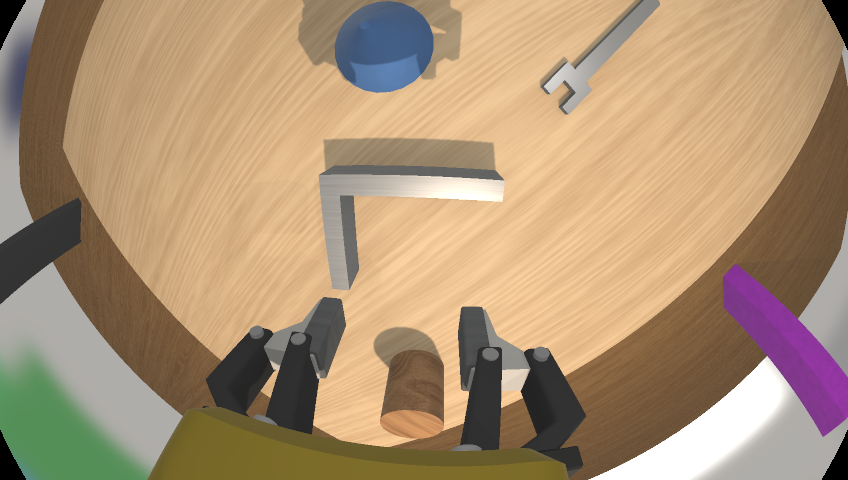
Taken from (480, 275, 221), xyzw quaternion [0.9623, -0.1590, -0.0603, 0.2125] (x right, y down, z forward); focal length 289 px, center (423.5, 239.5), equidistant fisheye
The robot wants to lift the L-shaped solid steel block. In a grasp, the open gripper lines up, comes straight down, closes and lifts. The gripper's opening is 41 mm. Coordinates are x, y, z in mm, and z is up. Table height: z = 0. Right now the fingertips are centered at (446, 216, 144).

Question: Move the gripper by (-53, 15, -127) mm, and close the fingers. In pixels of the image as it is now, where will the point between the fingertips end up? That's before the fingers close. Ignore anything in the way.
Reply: (349, 207)

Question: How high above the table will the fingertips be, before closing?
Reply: 17 mm

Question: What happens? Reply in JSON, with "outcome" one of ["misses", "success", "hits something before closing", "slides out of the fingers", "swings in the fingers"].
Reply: {"outcome": "success"}

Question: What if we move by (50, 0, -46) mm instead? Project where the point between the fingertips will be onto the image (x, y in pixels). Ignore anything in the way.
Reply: (511, 225)

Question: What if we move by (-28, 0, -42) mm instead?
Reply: (359, 273)

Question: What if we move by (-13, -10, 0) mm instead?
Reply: (378, 342)

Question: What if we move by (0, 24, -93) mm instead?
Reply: (404, 185)

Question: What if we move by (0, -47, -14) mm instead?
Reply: (440, 367)

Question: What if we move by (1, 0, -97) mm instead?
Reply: (419, 217)

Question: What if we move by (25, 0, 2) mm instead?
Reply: (470, 304)

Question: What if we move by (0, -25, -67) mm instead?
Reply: (429, 273)
